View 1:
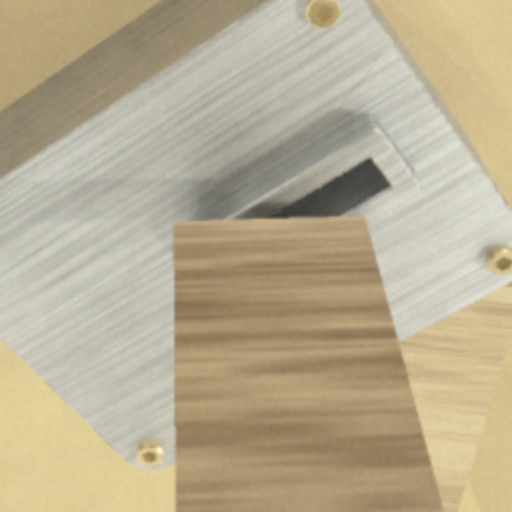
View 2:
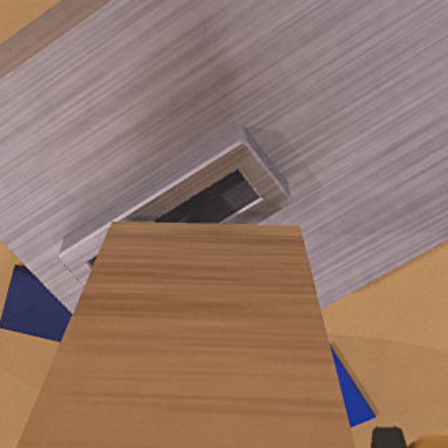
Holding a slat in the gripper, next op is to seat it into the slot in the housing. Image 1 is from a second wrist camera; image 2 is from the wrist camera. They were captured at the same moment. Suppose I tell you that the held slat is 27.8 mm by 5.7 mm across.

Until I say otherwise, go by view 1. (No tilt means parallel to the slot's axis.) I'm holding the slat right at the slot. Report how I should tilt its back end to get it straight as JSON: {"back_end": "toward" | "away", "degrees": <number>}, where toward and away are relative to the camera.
{"back_end": "toward", "degrees": 12.6}

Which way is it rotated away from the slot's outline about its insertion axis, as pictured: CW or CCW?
CW

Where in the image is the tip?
(268, 231)

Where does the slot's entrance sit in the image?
(300, 220)

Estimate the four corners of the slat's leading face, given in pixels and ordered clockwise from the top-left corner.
(173, 220), (364, 215), (360, 241), (174, 247)

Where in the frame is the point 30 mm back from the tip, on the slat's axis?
(295, 434)

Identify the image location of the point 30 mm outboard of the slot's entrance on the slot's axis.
(329, 378)

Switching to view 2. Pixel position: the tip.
(205, 241)

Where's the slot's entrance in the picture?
(172, 231)

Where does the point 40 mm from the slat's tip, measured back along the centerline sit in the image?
(190, 425)

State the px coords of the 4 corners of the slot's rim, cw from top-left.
(88, 262), (237, 170), (260, 198), (112, 288)

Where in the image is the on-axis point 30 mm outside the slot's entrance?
(162, 393)

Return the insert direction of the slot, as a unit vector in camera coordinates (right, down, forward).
[0.00, -0.35, 0.94]

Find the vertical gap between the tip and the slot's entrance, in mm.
2.5 mm

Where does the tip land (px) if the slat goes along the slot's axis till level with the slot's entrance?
(205, 230)

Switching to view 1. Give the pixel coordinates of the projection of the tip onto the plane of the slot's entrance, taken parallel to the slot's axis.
(267, 221)
